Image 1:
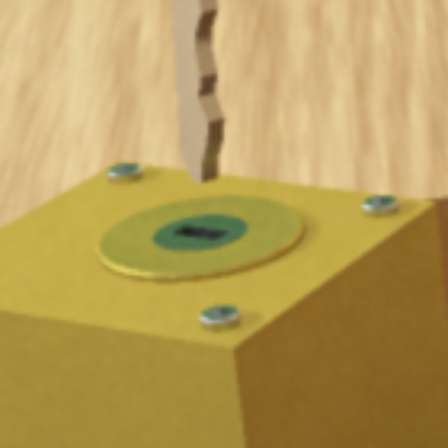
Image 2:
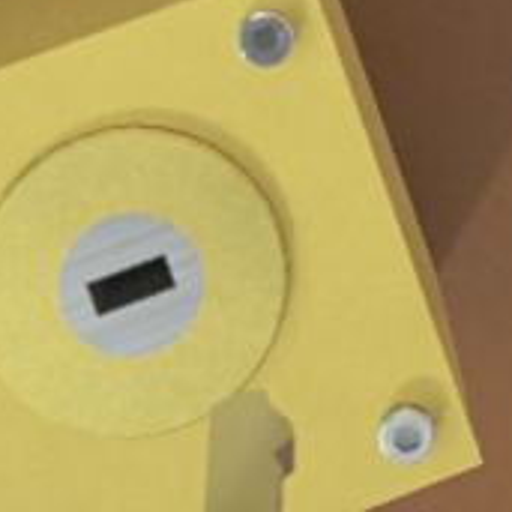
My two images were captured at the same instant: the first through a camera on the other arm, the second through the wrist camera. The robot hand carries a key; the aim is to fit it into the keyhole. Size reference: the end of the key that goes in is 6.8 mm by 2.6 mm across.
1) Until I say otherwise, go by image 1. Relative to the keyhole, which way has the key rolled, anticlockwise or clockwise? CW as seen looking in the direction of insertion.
Clockwise
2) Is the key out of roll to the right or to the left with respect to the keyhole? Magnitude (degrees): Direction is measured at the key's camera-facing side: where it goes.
20° left
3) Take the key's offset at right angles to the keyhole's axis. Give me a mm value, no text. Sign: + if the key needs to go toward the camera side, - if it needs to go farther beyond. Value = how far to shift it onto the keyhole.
-12.0
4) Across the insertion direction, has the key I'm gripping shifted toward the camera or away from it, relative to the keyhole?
It has shifted toward the camera.
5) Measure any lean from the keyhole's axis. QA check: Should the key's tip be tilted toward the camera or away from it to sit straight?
The tip should be tilted 2° away from the camera.
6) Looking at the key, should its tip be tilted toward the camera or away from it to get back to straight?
away
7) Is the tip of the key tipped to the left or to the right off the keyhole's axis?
Left
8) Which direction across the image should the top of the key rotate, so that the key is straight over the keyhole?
Left
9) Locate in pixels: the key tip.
(205,179)
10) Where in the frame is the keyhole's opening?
(200,233)
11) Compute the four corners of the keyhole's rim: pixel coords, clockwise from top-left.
(170,234), (185,225), (230,231), (216,240)
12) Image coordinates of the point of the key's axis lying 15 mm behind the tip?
(199,67)
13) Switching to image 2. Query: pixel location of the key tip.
(252,406)
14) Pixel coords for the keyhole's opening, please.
(131,285)
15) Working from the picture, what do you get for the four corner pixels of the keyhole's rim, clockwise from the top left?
(85,283), (165,253), (177,287), (97,317)
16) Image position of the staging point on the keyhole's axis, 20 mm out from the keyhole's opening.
(109,396)
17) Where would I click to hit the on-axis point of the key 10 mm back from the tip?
(252,462)
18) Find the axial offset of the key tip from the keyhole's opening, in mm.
12.0
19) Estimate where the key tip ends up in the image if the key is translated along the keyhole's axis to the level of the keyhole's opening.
(254,339)
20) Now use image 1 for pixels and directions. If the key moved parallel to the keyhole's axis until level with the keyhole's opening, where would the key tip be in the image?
(216,265)
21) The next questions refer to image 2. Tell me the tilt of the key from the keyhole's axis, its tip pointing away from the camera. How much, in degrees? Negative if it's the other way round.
+4
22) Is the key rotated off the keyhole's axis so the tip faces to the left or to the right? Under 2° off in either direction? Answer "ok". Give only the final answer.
ok
